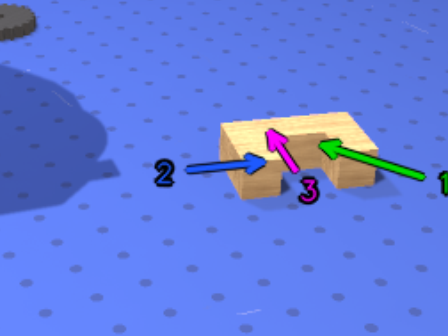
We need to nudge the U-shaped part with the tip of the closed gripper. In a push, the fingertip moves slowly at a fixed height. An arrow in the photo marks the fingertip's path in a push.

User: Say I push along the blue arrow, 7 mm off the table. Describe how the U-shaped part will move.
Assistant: It slides along with almost no turn.
